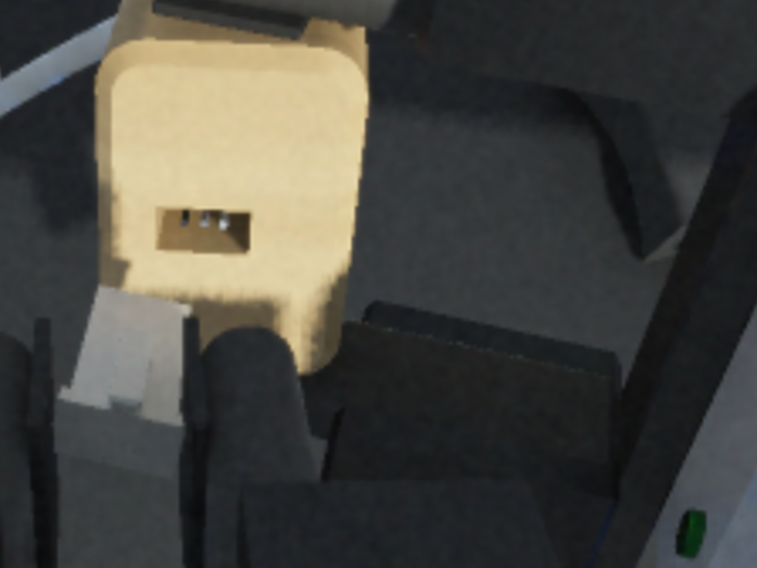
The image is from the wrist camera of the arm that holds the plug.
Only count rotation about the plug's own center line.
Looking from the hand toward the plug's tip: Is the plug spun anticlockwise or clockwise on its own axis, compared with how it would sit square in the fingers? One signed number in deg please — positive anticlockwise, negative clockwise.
-12
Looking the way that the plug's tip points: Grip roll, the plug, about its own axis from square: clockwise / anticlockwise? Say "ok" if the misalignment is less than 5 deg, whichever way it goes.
Clockwise
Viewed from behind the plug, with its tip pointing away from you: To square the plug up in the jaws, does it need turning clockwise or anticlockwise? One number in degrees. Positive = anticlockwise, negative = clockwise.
12
